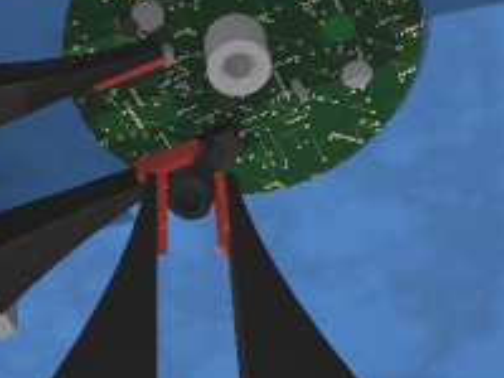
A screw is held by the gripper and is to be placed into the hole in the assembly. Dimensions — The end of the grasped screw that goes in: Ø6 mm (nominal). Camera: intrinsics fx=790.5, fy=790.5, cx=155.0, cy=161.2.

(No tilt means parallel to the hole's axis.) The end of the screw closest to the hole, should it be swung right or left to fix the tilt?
It should be swung left.
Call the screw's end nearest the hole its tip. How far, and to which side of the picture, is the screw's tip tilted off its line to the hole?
14° to the right
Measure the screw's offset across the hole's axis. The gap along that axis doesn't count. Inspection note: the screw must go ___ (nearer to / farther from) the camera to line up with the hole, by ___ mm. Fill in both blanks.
Nearer to, 7.1 mm
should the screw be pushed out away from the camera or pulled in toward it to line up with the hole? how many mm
pulled in toward the camera, 7.1 mm
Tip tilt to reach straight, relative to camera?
13° toward the camera.
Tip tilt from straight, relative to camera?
13° away from the camera.
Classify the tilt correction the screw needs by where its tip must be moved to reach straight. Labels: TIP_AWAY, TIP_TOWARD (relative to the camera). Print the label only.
TIP_TOWARD
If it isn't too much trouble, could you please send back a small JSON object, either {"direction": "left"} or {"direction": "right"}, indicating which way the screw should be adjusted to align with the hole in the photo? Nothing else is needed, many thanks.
{"direction": "right"}
